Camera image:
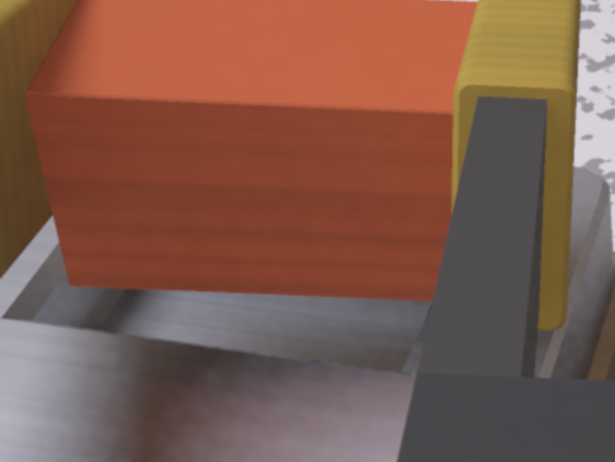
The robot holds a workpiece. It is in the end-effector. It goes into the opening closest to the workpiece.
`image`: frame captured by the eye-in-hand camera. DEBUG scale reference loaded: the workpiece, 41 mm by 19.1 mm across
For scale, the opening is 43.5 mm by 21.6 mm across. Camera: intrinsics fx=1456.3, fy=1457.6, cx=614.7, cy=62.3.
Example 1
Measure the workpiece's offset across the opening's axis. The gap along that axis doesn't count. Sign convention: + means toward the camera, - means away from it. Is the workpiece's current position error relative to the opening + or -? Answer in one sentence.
The error is +.
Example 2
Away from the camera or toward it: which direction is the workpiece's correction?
Away from the camera.
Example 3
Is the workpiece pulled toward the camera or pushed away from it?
pulled
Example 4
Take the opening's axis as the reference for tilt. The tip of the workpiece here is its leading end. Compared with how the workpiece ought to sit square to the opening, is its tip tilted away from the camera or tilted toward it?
Away from the camera
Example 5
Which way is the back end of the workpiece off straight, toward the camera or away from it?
Toward the camera, by 2°.
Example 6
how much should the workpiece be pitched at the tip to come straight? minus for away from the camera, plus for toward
+2°
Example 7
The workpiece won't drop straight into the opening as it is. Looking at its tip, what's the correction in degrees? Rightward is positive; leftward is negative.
+5°
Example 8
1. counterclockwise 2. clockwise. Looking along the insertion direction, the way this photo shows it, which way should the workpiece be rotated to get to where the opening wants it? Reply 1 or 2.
2
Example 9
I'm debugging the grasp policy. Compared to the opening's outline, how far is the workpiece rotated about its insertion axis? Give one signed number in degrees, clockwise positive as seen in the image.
-12°
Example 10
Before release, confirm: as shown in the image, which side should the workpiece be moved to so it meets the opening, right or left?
Left
